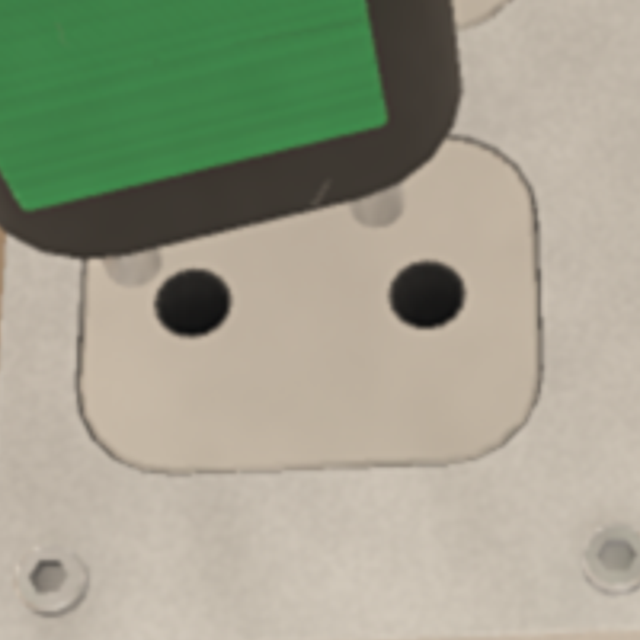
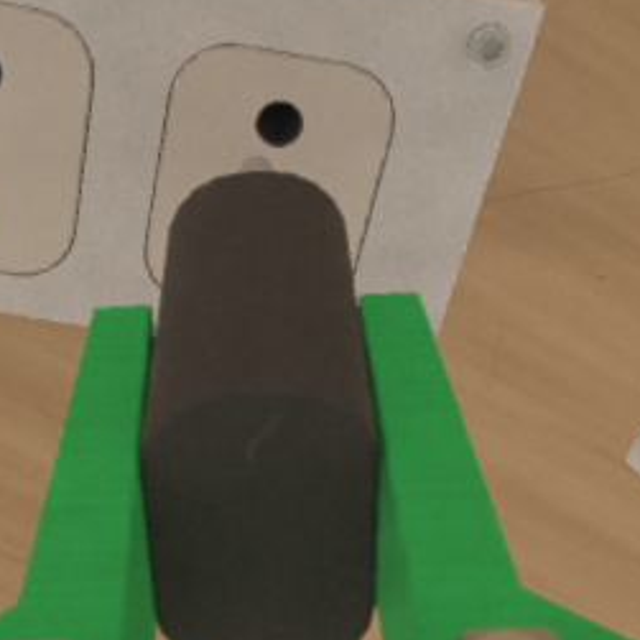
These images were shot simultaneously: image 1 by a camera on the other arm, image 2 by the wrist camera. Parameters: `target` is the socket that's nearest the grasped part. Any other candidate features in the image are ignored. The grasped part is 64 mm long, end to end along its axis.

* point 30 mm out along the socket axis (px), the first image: (245, 85)
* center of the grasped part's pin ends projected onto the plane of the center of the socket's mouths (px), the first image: (277, 295)
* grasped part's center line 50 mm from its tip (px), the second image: (260, 457)
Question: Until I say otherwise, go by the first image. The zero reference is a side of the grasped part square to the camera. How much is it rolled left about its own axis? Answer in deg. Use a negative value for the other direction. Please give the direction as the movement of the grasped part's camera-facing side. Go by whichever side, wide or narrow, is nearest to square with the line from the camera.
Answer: +4
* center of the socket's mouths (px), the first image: (310, 299)
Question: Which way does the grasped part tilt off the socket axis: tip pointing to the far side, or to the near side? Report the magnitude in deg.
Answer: near side, 1°
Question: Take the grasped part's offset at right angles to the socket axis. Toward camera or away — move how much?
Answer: 1.2 mm toward the camera.
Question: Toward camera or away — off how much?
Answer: 1.2 mm away from the camera.
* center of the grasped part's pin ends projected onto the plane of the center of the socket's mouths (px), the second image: (257, 209)
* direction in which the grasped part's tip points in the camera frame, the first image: [0.00, 0.31, 0.95]
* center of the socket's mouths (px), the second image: (264, 191)
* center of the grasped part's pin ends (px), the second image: (258, 240)
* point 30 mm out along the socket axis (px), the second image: (269, 295)
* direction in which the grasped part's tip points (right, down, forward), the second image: [0.05, -0.61, 0.79]
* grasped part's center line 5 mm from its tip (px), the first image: (245, 201)
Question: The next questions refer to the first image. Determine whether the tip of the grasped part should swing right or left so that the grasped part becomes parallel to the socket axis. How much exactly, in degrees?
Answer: 0°
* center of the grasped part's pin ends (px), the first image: (257, 235)
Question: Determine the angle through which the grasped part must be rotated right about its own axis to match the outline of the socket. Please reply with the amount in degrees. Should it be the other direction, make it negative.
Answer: -13
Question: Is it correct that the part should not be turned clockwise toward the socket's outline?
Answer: No
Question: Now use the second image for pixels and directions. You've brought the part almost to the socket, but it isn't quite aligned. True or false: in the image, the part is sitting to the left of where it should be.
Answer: True
